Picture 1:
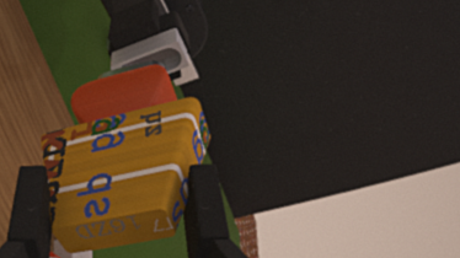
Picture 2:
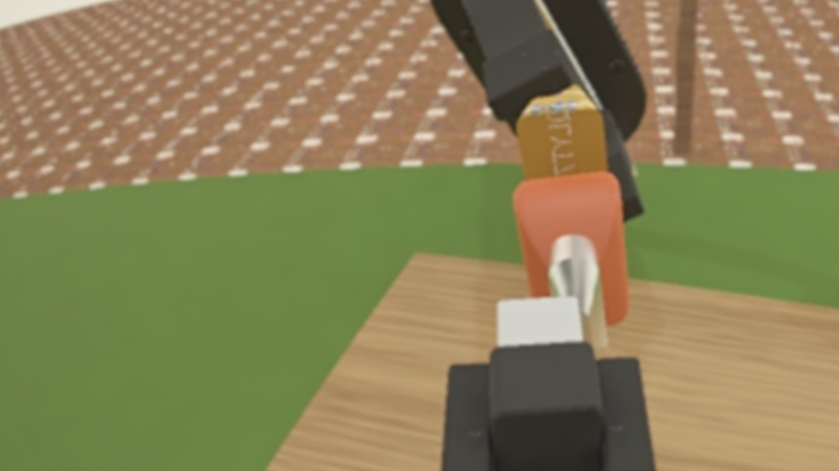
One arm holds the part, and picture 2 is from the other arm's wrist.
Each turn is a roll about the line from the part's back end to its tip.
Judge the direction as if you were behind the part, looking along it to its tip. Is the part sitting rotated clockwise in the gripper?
no
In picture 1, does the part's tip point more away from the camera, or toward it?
away
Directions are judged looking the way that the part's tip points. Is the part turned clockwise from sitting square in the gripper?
no
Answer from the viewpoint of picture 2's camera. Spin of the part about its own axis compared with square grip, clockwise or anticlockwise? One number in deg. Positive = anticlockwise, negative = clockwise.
-20.2
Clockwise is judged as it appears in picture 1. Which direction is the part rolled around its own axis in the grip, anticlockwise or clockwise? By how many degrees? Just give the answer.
anticlockwise, 20.2°
